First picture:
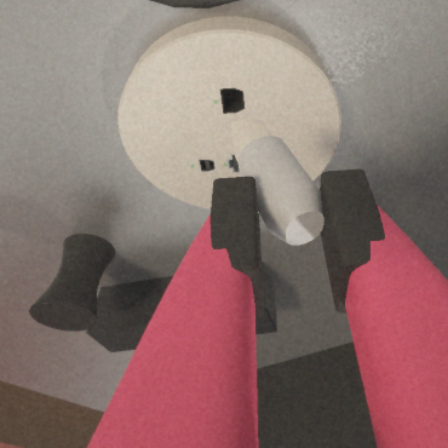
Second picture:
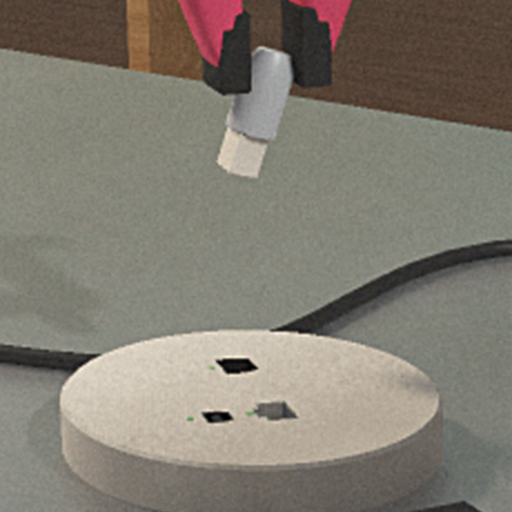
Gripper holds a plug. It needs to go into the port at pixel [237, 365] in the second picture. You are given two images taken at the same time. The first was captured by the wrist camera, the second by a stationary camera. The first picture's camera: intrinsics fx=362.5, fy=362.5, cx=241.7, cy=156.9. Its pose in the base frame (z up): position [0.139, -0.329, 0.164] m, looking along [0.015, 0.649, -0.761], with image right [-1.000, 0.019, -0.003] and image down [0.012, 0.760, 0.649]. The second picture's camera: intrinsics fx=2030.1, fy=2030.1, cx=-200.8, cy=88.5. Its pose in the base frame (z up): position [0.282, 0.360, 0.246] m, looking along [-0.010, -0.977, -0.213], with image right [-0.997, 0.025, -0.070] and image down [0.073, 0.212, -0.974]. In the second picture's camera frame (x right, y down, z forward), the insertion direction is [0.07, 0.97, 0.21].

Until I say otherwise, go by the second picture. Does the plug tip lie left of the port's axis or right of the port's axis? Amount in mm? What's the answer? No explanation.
1.5 mm right

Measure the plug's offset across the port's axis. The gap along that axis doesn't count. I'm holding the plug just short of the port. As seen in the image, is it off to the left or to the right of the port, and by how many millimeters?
To the right, 1.5 mm

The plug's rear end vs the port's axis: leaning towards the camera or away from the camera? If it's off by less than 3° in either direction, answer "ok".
away

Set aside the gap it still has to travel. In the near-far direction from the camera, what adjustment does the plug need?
Move it nearer the camera.

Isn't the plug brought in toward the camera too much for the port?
No

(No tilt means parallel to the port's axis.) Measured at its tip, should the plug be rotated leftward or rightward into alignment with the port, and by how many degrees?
Rightward, 18°

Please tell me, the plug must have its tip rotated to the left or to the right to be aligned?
To the right.
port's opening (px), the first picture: (232, 100)
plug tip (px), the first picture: (247, 135)
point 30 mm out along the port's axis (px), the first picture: (231, 139)
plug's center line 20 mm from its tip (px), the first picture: (271, 175)
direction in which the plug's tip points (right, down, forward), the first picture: [-0.32, -0.58, 0.74]
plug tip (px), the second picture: (237, 171)
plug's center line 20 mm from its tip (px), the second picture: (256, 111)
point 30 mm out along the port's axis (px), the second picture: (235, 274)
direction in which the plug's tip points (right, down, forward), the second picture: [-0.26, 0.95, 0.17]
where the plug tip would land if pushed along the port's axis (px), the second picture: (241, 340)
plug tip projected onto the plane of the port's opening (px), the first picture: (246, 56)
